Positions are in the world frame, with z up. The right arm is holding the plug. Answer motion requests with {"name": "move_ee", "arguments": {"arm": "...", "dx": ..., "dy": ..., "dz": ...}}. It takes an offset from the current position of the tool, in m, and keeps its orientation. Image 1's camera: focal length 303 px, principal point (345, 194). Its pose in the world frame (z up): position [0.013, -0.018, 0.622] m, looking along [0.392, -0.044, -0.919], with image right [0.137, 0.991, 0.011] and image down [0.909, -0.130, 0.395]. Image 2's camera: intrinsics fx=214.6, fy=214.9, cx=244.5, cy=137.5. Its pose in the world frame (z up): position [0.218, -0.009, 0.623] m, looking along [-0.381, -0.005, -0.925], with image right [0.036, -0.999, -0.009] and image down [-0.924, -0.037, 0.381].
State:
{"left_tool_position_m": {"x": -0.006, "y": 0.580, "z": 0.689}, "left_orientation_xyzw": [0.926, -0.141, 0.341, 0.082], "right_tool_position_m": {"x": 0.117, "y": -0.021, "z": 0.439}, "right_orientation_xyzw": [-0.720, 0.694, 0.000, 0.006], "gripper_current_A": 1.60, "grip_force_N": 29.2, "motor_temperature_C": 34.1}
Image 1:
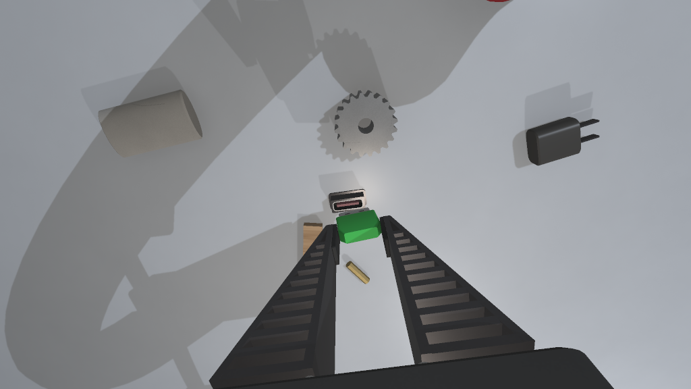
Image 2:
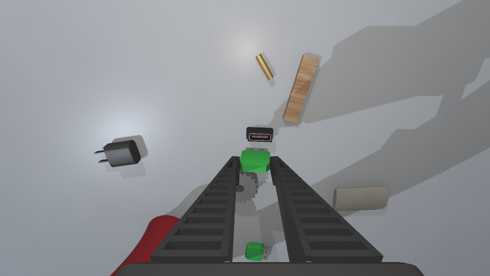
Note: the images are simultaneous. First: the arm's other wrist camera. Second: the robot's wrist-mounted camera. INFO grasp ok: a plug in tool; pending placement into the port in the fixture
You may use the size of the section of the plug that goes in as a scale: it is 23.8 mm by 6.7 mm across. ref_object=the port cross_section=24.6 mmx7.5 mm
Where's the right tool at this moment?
{"x": 0.117, "y": -0.021, "z": 0.439}
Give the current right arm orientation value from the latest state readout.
[-0.720, 0.694, 0.000, 0.006]
